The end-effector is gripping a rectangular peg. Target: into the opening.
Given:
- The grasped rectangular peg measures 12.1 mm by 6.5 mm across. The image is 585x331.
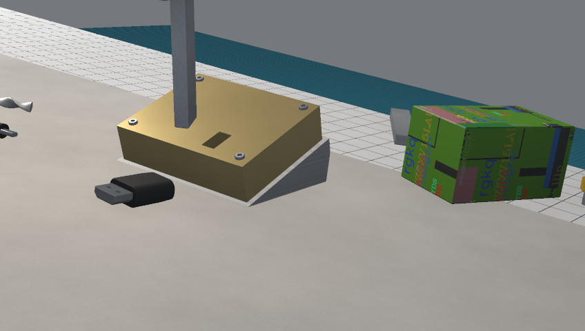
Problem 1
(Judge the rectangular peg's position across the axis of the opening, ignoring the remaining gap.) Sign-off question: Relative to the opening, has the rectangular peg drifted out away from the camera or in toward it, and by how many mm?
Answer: Out away from the camera, 5.0 mm

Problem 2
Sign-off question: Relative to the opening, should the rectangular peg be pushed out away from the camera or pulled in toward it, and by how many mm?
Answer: In toward the camera, 5.0 mm

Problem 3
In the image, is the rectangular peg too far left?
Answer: Yes

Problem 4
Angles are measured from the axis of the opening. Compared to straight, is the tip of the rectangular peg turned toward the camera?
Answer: Yes

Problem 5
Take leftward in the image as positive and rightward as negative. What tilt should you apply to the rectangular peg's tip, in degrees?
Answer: -7°

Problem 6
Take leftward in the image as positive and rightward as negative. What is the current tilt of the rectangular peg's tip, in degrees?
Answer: 7°

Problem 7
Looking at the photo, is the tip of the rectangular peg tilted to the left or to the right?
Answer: To the left.

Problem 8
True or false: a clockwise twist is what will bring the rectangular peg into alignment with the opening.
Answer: True

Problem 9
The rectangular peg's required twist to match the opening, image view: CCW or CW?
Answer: CW

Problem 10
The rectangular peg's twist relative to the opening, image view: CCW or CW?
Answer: CCW
